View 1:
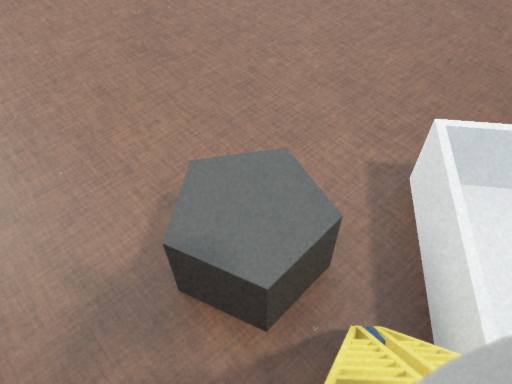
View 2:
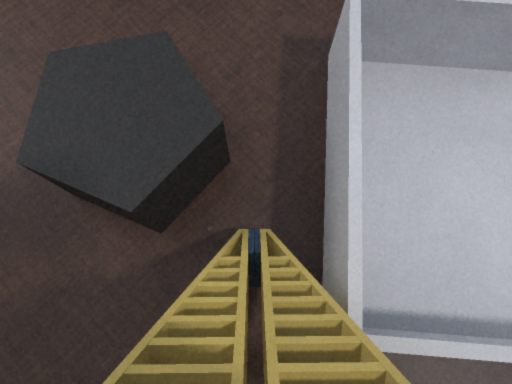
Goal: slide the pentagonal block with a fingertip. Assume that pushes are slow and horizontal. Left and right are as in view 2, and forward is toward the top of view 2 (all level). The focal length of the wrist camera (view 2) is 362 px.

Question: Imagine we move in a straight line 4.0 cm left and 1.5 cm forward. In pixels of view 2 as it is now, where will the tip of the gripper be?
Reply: [151, 206]

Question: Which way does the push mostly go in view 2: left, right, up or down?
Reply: left

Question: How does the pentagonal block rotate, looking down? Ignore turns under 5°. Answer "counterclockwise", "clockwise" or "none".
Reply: clockwise
